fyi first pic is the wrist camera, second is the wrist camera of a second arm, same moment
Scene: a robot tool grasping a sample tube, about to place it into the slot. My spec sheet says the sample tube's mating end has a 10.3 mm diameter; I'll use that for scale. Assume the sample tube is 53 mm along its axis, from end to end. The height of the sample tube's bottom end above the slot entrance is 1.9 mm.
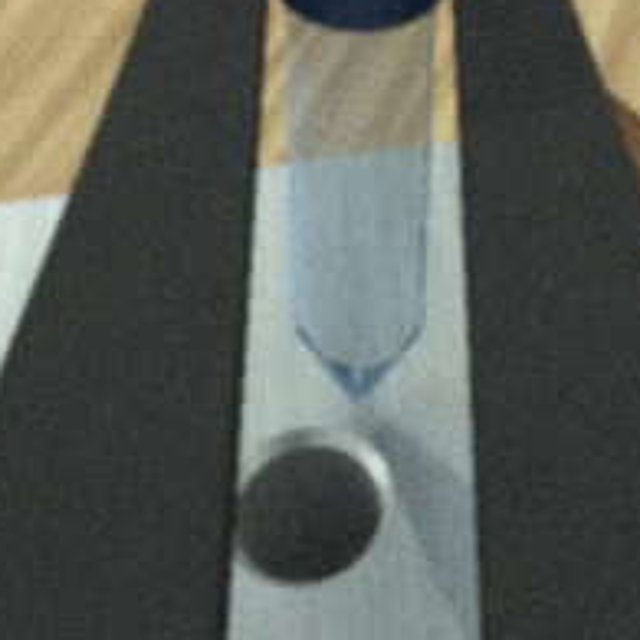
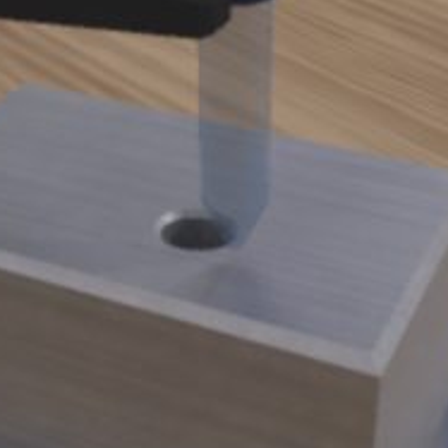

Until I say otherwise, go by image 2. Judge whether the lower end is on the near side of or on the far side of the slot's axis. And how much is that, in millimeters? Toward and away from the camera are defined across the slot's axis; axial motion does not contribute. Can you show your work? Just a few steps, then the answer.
Image 2: lower end at (234, 244), slot at (196, 229)
Image 1: lower end at (358, 386), slot at (306, 504)
Let g be the gap along the axis, d the offset away from image 2's camera, and s the offset to the right in image 2
s ≈ 6.1 mm
In image 2 it looks -2.1 mm out along the axis: 0.87 g + 0.49 d - 0.01 s = -2.1
In image 1 it looks 6.0 mm across the axis (right is positive): -0.97 d - 0.22 s = 6.0
Solving: g = 1.9 mm, d = -7.6 mm
Final answer: 7.6 mm to the near side

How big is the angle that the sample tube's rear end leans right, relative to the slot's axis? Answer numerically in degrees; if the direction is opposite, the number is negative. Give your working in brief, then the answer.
Lower end at (234, 244)
30 mm back along its center line: (234, 73)
If it were straight, that would be at (242, 63)
The difference has a component of 7.3 px left
At about 7.03 px/mm, that's 7.3 / 7.03 = 1.0 mm
Its rear end leans asin(1.0 / 30) = 2° that way, so its lower end points right
Final answer: -2

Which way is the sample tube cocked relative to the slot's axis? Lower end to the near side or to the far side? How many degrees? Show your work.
Lower end at (234, 244)
30 mm back along its center line: (234, 73)
If it were straight, that would be at (242, 63)
The difference has a component of 9.0 px to the near side
At about 2.61 px/mm, that's 9.0 / 2.61 = 3.4 mm
Its rear end leans asin(3.4 / 30) = 7° that way, so its lower end points to the far side
Final answer: 7° to the far side
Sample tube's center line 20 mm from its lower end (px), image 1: (359, 212)
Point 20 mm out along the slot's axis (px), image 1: (269, 337)
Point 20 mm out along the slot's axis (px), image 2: (199, 115)
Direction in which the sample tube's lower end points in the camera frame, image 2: [0.06, 0.89, 0.45]
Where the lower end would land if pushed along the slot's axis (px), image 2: (234, 255)
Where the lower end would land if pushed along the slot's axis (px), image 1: (360, 401)
